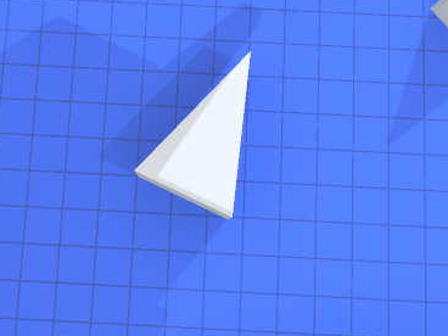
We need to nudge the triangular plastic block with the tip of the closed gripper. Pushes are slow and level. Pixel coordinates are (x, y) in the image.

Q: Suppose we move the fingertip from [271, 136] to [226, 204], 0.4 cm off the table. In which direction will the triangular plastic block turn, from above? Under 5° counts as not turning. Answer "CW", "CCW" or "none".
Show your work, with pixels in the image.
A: In the image, it goes mostly down.
The center of mass is at [204, 149].
The push's line passes right of the center of mass.
Pushing down, right of the center of mass, turns it clockwise.
Answer: CW
